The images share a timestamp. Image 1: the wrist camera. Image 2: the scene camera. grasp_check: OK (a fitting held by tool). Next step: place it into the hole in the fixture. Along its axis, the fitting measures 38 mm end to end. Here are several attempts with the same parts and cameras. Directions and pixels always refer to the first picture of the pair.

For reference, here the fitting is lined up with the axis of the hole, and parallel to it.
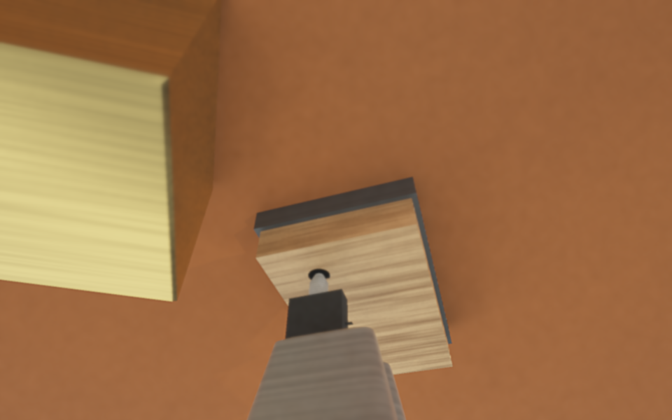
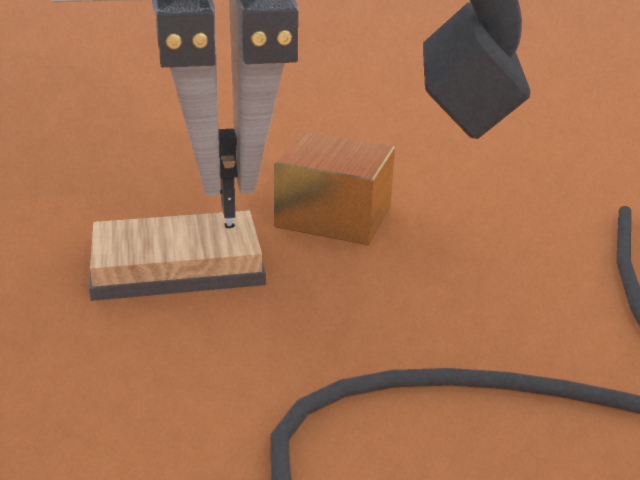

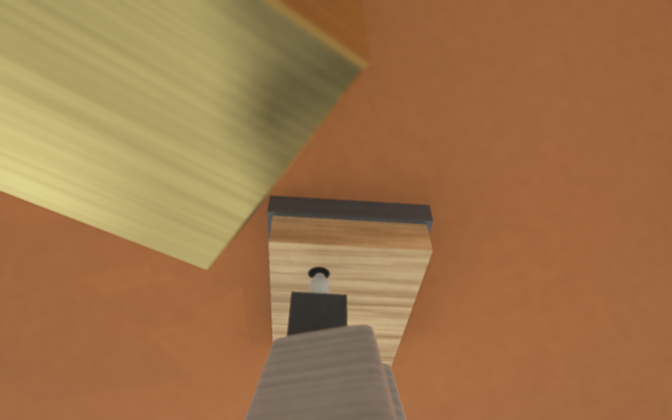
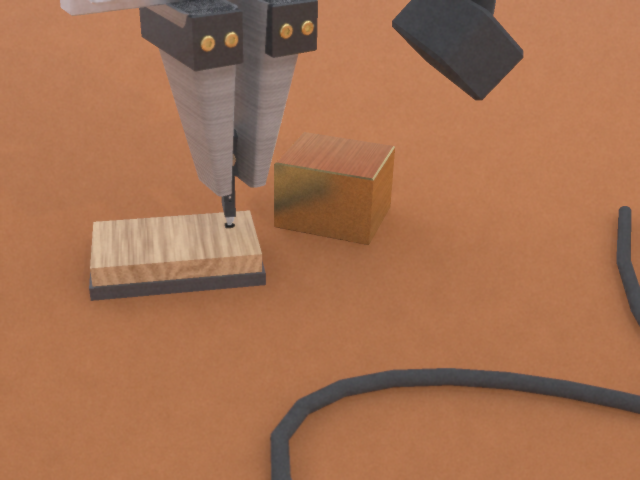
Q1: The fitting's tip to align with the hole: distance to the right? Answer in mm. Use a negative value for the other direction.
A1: -0.2
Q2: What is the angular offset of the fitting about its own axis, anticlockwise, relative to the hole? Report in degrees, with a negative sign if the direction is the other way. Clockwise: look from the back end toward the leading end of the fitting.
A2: 0
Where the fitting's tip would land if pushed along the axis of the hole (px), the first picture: [319, 273]
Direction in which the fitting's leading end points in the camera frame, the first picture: [0.01, -0.69, 0.73]
